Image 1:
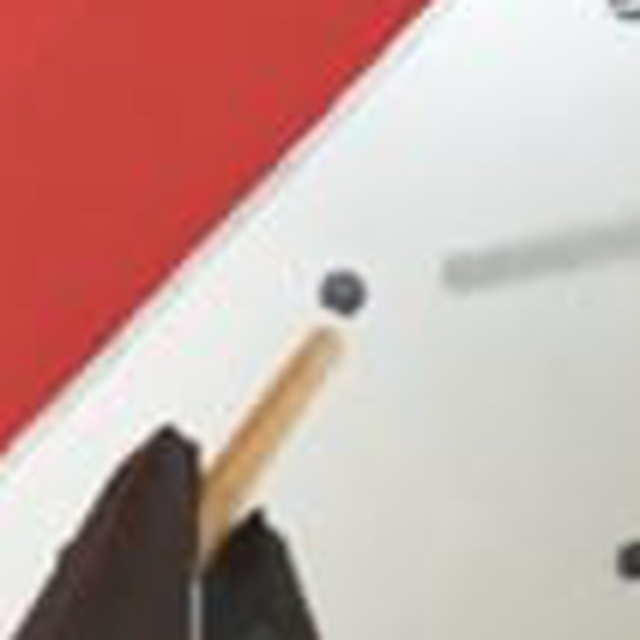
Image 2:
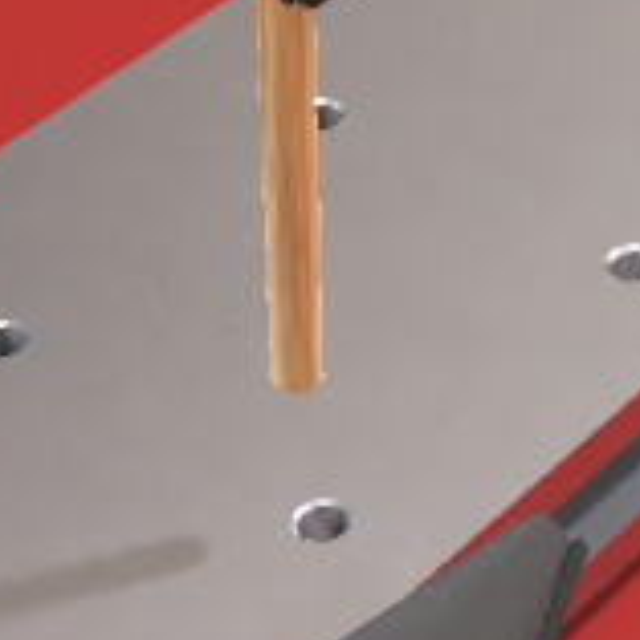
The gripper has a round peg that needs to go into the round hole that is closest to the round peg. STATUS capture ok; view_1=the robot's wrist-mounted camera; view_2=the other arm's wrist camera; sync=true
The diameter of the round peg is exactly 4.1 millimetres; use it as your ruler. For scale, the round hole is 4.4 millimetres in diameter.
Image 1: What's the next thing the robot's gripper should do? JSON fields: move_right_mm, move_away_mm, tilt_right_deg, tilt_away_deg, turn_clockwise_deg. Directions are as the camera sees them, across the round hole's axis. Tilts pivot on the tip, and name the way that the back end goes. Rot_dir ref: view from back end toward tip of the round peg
{"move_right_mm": 0.7, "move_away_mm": 0.0, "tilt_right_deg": 8, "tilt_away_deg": -1, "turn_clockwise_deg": 0}

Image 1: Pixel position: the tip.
(323,345)

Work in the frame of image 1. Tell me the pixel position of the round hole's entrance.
(342,293)

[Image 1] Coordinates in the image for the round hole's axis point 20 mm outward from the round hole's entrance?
(328,359)

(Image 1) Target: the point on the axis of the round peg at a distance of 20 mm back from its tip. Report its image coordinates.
(271,420)

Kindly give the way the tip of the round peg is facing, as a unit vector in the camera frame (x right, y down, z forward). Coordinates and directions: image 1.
[0.27, -0.19, 0.95]

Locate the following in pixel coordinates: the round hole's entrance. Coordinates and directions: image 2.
(322,520)

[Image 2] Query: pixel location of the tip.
(297,376)

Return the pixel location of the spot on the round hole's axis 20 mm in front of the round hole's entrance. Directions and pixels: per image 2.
(281,344)

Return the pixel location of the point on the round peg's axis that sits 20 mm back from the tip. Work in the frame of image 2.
(290,181)

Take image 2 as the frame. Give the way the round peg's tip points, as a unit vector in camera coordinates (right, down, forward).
[-0.11, 0.74, 0.66]

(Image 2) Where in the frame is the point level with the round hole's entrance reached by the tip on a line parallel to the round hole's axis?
(330,520)

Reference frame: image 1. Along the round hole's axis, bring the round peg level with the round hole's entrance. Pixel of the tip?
(335,292)
